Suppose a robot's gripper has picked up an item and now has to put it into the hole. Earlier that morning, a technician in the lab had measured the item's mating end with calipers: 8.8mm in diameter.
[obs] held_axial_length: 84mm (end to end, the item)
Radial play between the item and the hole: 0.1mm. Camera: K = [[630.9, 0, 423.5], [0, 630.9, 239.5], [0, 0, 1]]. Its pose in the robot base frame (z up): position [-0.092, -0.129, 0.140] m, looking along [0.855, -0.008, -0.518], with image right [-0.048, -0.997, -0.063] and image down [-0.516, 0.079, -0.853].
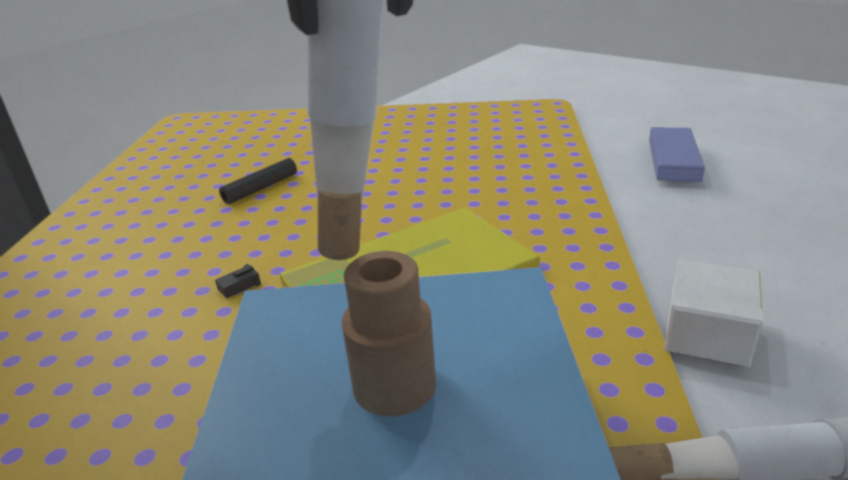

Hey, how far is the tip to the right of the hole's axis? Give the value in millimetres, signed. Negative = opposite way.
-8.1
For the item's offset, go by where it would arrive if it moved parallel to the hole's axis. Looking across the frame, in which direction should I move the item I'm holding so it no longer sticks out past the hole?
To the right.
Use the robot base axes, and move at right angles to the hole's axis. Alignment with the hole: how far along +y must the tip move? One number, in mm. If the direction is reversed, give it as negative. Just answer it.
-8.6
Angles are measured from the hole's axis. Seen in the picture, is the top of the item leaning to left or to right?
right
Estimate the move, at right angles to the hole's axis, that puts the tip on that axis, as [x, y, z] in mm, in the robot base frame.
[-4.4, -8.6, 0.0]
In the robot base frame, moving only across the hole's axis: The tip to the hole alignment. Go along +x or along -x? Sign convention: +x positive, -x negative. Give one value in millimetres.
-4.4
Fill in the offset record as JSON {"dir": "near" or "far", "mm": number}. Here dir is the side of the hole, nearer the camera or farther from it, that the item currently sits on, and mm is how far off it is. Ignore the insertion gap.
{"dir": "far", "mm": 5.3}
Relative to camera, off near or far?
Far
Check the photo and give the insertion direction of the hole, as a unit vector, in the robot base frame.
[0.00, 0.00, -1.00]
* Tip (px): (338, 249)
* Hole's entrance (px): (380, 269)
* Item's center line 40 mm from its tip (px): (343, 57)
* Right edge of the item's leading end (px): (358, 249)
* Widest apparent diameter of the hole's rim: 44 px
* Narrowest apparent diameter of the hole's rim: 24 px
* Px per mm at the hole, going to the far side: 2.7
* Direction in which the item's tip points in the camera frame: [-0.09, 0.86, 0.50]
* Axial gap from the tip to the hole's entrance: 3.0 mm
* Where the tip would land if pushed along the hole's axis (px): (340, 261)
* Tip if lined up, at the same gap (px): (379, 257)
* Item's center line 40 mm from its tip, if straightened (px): (308, 58)
